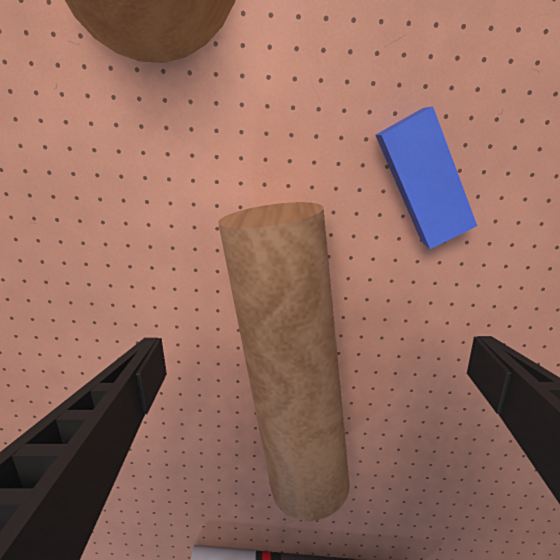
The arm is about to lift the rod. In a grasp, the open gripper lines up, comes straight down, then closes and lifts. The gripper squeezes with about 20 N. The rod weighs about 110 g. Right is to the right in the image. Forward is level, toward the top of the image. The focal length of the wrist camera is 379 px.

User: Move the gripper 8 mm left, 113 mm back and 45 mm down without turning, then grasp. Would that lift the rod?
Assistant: No
